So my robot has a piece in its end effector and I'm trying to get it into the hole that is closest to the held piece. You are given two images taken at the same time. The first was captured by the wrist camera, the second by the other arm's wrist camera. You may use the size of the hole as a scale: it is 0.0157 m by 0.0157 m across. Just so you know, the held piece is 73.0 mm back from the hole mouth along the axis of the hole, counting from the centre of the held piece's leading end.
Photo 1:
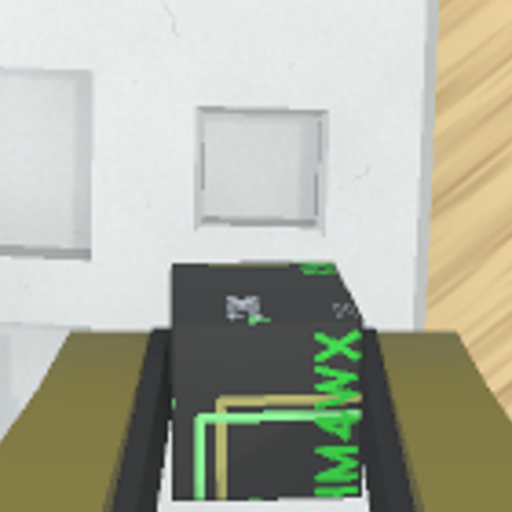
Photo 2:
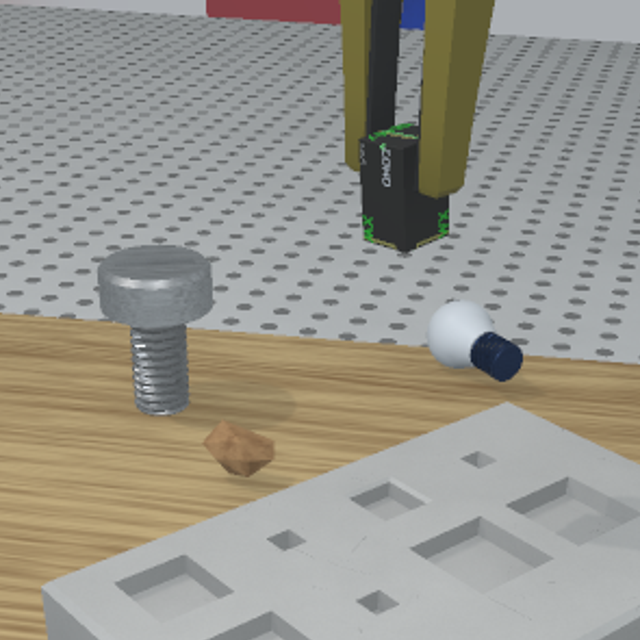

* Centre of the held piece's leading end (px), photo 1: x=252, y=339
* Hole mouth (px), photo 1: x=261, y=173
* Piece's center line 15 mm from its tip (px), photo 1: x=261, y=382
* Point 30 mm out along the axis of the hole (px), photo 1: x=260, y=228
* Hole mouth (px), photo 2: x=387, y=497
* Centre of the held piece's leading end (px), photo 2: x=406, y=238
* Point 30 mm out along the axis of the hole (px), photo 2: x=394, y=399
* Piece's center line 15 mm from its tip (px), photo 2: x=404, y=174
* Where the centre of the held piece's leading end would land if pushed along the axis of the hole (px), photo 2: x=387, y=499
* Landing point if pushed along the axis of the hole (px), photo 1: x=256, y=168
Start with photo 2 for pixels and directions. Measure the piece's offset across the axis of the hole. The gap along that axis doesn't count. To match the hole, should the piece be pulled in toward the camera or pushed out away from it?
Pushed out
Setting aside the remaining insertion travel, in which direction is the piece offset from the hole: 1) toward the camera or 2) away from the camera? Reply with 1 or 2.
1
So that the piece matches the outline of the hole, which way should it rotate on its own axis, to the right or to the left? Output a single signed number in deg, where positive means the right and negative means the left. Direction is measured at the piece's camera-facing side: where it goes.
-2
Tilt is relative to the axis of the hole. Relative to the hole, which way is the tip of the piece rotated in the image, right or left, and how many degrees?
Right, 6 degrees
